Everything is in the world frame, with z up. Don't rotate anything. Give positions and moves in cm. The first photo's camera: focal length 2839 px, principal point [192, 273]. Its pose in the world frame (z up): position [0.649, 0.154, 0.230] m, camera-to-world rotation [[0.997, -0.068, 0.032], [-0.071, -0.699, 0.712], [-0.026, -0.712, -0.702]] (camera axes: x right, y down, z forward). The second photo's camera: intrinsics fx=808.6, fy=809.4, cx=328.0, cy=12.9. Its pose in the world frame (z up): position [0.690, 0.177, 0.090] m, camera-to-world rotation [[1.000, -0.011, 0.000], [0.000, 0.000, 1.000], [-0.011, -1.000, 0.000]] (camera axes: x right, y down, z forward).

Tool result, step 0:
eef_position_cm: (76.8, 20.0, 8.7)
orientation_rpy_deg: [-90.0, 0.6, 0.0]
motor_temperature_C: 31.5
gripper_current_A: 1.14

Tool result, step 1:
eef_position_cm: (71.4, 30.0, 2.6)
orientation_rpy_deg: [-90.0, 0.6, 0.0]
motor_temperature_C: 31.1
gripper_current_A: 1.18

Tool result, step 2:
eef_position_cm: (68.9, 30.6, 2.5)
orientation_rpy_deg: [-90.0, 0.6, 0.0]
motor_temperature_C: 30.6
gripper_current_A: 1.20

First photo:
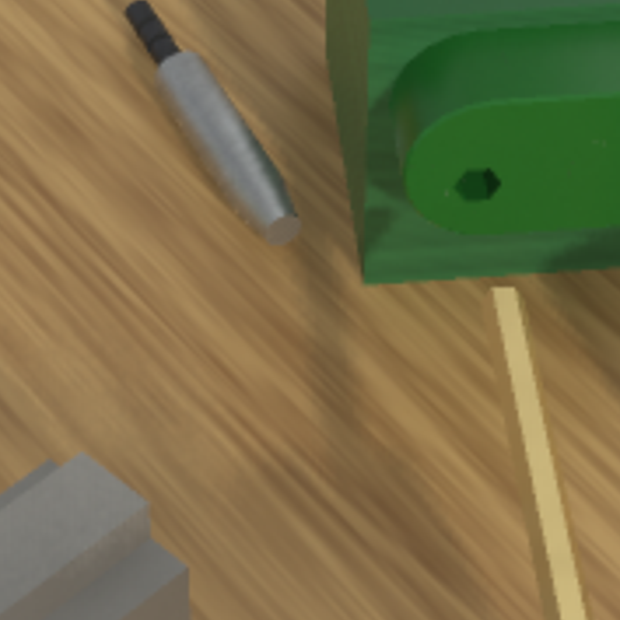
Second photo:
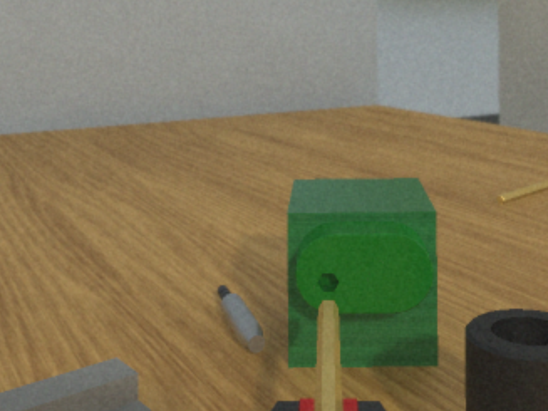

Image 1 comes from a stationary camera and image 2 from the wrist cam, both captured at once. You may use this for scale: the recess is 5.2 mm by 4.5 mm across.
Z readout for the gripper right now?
2.5 cm
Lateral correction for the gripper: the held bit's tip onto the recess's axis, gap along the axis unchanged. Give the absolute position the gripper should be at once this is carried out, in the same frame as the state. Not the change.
(68.9, 30.6, 2.5)
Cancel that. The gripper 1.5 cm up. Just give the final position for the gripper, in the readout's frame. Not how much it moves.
(68.9, 30.6, 4.0)
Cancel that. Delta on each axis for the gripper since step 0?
(-7.9, 10.6, -6.2)
